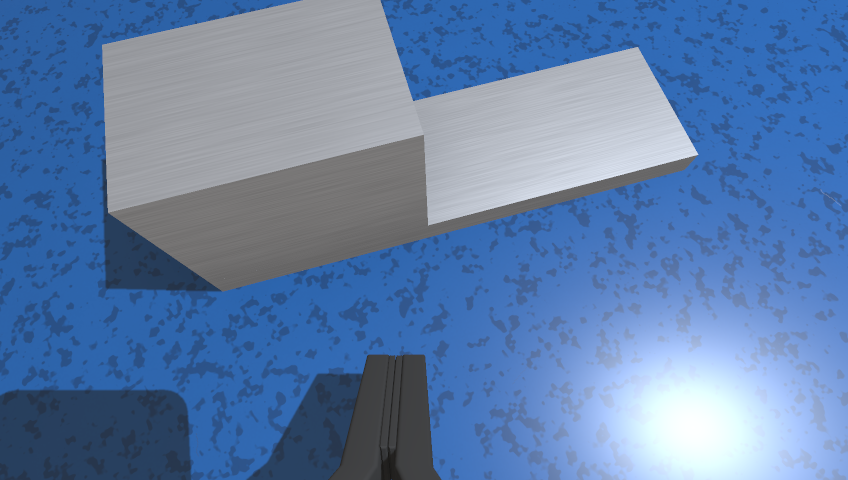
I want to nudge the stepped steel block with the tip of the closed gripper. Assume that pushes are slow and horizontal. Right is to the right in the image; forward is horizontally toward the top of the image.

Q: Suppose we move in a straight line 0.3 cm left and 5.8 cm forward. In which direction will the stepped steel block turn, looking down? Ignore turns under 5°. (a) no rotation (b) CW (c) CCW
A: c
